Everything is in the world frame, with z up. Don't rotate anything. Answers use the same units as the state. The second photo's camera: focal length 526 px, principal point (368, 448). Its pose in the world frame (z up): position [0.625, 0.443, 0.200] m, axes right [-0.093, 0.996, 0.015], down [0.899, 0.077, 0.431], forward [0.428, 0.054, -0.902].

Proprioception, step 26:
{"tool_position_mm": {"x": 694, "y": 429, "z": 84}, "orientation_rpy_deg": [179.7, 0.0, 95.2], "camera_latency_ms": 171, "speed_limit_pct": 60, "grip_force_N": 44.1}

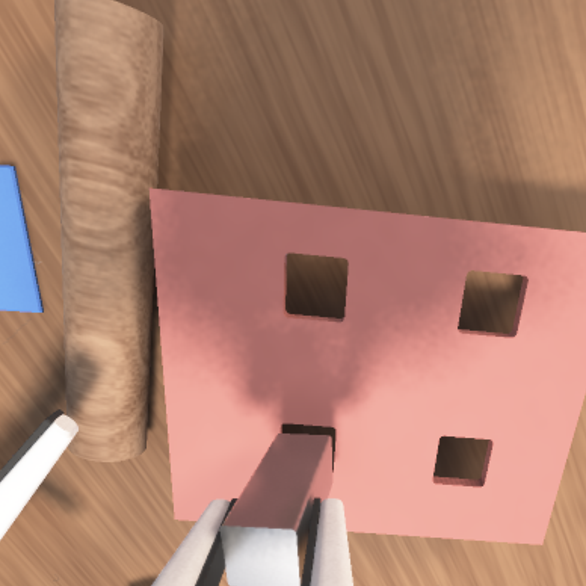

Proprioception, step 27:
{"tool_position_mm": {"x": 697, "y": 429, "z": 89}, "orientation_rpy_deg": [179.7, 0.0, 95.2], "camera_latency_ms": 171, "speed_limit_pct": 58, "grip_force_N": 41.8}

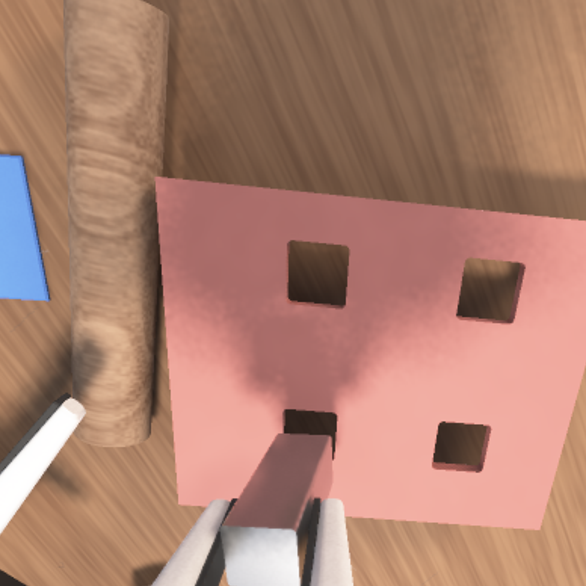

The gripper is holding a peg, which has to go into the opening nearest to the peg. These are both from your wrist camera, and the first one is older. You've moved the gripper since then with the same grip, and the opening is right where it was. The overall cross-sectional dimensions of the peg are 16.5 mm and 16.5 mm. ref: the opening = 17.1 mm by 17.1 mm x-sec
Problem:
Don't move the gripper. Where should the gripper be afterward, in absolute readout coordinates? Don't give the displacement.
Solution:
{"x": 697, "y": 429, "z": 89}
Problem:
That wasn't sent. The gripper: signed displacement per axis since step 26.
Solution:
{"x": 3, "y": 0, "z": 5}
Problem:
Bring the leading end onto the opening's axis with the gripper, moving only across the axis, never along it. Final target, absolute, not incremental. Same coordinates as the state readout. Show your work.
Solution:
Now at {"x": 697, "y": 429, "z": 89}
Move by {"x": -2, "y": 0, "z": 0}
x: 697 - 2 = 695
y: 429 + 0 = 429
z: 89 + 0 = 89
Answer: {"x": 695, "y": 429, "z": 89}
